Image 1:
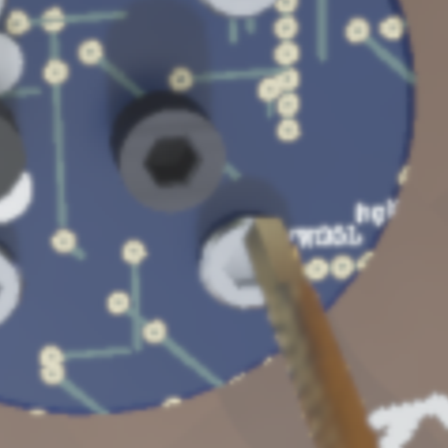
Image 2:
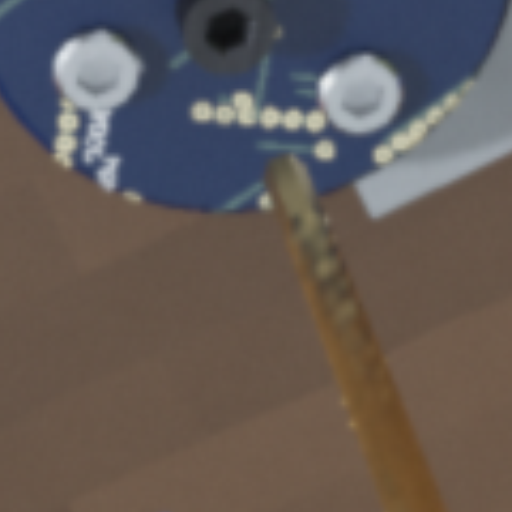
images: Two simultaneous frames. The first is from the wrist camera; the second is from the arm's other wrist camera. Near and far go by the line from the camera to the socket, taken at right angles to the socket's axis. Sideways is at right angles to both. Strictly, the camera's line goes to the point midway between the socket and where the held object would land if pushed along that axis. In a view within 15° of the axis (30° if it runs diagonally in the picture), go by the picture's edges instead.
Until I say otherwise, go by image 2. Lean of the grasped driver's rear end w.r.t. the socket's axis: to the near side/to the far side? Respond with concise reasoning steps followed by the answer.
If it were straight, the grasped driver would be seen about 28° from end-on
It's seen about 25° from end-on
Its rear end leans 28 - 25 = 3° to the near side, so its leading end points to the far side
Final answer: near side
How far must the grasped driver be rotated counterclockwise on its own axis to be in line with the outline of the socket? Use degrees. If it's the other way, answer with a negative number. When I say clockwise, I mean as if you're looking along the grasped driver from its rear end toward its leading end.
3
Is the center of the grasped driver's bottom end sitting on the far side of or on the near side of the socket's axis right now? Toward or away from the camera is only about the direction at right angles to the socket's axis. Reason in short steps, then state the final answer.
Image 2: leading end at [283, 172], socket at [230, 31]
Image 1: leading end at [266, 237], socket at [173, 161]
Let g be the gap along the axis, d the offset away from image 2's camera, and s the offset to the right in image 2
s ≈ -0.1 mm
In image 2 it looks 10.2 mm out along the axis: 0.42 g + 0.91 d = 10.2
In image 1 it looks 2.7 mm across the axis (right is positive): 1.0 d - 0.07 s = 2.7
Solving: g = 18.5 mm, d = 2.7 mm
Final answer: far side
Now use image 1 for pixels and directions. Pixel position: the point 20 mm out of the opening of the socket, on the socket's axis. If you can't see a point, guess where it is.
[231, 268]
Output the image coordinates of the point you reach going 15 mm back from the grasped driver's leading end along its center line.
[306, 341]
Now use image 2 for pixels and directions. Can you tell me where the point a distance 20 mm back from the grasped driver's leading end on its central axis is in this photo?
[333, 300]
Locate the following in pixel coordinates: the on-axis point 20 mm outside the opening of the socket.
[275, 147]
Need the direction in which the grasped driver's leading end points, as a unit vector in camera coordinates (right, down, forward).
[-0.02, -0.32, 0.95]
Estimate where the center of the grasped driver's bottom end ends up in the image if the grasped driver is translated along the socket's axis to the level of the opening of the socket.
[240, 62]
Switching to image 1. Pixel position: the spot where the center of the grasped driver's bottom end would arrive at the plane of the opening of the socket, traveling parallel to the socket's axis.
[208, 141]
